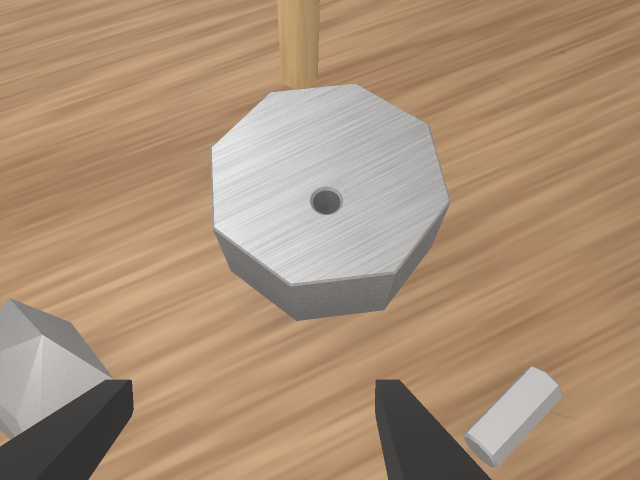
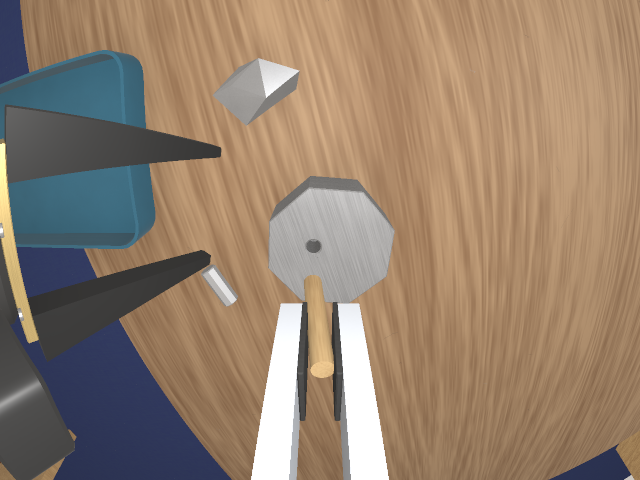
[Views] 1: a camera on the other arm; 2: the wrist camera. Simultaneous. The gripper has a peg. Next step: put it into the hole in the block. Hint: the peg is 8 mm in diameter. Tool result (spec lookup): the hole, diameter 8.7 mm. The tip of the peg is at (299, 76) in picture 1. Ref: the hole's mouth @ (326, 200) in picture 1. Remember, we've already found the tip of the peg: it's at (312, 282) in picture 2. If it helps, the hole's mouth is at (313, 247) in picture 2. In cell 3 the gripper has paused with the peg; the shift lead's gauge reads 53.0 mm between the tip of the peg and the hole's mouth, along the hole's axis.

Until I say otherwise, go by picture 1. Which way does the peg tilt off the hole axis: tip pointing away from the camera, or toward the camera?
Toward
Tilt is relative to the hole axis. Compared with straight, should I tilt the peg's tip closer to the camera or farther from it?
Farther from the camera.
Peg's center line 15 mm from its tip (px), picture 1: (298, 13)
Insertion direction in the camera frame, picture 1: [0.01, 0.45, 0.89]
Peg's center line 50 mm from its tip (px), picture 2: (322, 363)
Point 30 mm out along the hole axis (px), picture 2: (312, 270)
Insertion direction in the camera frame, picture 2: [0.00, -0.38, 0.93]
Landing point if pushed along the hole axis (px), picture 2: (314, 237)
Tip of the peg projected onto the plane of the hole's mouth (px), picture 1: (307, 202)
